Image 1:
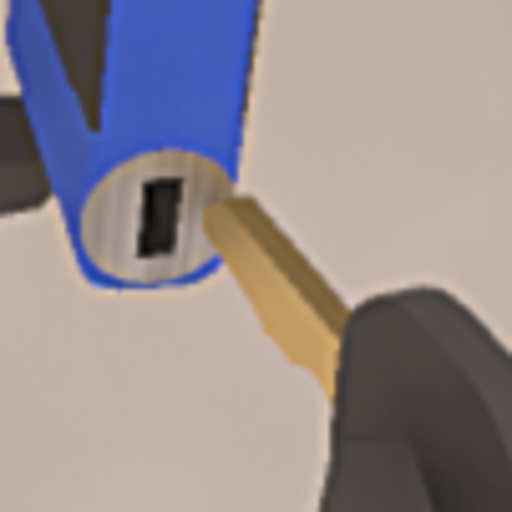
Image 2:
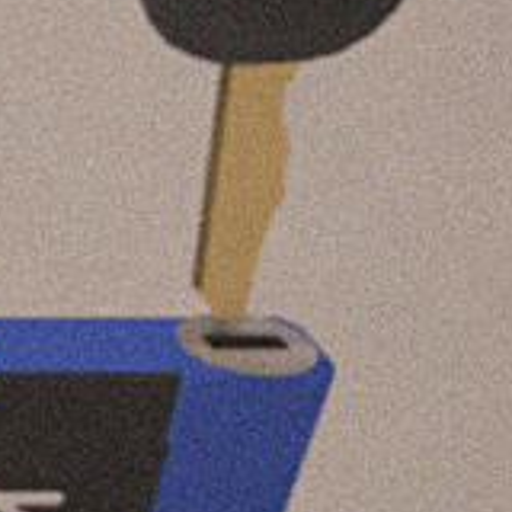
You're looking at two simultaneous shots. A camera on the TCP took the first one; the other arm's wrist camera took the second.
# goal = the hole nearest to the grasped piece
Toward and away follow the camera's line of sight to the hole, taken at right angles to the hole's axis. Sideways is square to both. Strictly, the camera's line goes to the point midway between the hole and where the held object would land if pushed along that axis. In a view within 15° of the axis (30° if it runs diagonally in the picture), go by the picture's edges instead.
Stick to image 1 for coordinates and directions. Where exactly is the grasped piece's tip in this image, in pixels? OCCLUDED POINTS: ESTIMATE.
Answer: [218, 216]

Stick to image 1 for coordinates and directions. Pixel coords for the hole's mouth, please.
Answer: [159, 217]

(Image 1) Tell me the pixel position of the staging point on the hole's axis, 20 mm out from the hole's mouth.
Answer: [219, 370]

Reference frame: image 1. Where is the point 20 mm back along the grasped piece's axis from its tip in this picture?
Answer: [329, 350]

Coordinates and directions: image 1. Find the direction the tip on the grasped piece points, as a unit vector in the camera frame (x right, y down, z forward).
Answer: [-0.26, -0.56, 0.79]

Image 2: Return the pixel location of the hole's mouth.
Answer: [245, 342]

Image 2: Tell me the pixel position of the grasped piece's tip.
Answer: [226, 314]

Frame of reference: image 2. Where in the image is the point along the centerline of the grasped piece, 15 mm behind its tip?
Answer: [249, 164]

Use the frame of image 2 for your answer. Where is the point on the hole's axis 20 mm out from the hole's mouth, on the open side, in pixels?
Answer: [307, 143]

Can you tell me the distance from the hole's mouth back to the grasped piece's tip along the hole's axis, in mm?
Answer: 0.7 mm

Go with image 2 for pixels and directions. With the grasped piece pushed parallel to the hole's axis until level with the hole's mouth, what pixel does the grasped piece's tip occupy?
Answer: [225, 320]

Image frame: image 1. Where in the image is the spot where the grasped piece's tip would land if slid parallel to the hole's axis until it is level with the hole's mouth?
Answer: [216, 211]

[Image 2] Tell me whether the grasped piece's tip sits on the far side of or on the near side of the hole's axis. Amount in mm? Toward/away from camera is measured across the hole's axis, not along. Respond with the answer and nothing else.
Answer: Far side, 4.0 mm

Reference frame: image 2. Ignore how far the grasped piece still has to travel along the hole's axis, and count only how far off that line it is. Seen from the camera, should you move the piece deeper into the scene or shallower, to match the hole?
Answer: Shallower

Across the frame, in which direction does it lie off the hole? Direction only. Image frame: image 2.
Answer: left
